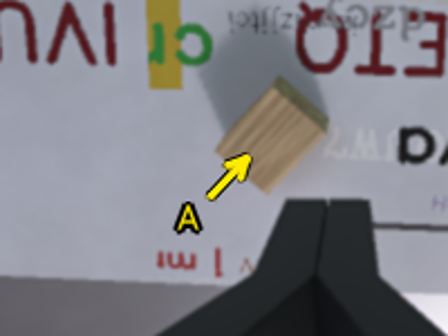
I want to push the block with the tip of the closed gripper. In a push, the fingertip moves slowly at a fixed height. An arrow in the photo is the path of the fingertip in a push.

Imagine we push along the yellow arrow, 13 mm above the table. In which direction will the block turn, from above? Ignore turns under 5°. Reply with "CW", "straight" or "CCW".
straight
